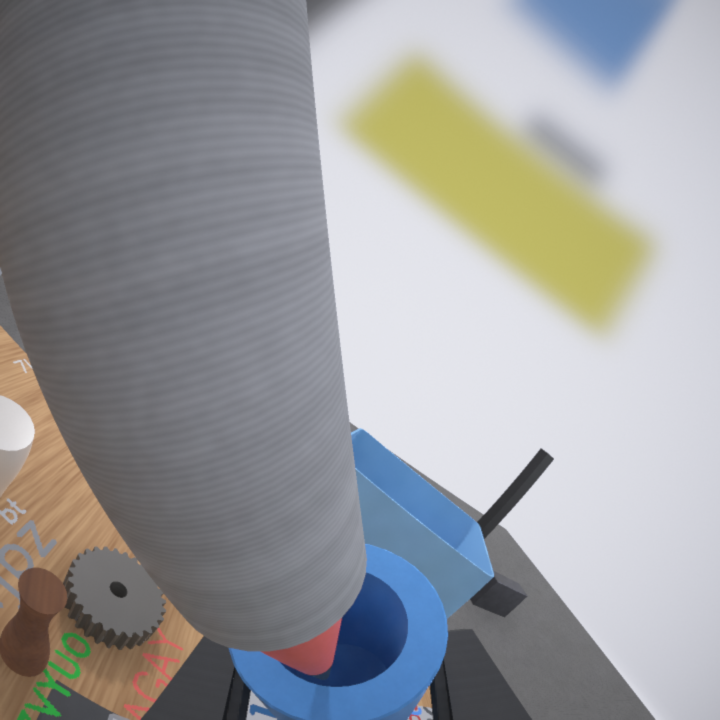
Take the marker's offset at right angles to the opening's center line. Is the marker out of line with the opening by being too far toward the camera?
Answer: Yes

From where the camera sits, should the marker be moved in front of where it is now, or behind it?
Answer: behind

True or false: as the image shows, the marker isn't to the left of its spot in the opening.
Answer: False

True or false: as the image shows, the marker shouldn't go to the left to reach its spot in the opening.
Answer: True

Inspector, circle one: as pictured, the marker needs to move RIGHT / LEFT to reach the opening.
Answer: Right

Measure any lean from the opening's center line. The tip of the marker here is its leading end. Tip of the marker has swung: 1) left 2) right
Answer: 2

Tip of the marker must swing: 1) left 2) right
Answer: 1

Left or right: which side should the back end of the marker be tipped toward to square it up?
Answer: Right
